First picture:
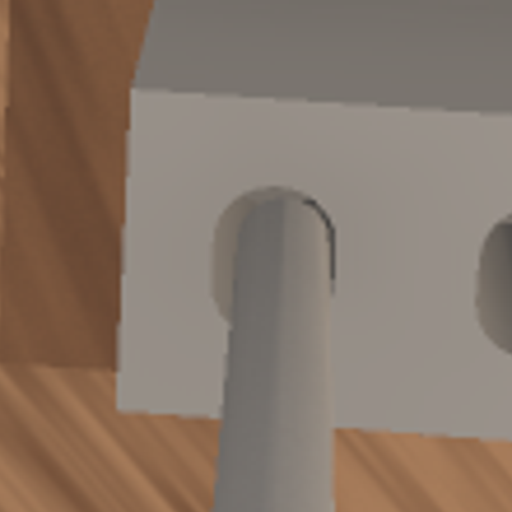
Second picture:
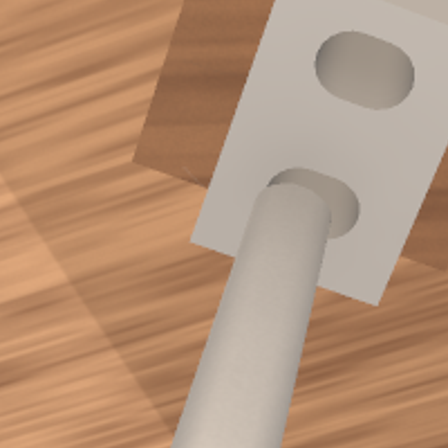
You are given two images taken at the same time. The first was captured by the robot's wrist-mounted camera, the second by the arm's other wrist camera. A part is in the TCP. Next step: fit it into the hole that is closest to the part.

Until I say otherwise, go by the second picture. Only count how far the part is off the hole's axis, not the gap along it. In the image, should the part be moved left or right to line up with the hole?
Right
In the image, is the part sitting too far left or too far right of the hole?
Left
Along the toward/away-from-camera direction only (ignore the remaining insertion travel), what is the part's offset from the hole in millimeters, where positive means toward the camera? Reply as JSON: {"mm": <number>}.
{"mm": 1}
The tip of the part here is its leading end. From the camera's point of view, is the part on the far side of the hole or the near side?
The near side
